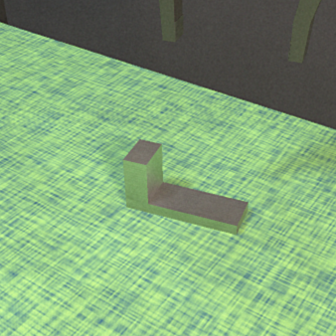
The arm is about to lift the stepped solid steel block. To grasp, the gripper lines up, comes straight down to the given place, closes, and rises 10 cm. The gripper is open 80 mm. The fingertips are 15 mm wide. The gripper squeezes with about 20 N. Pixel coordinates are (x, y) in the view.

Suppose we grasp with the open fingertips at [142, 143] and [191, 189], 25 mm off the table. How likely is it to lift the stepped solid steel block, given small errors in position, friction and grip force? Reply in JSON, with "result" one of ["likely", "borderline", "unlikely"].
{"result": "unlikely"}
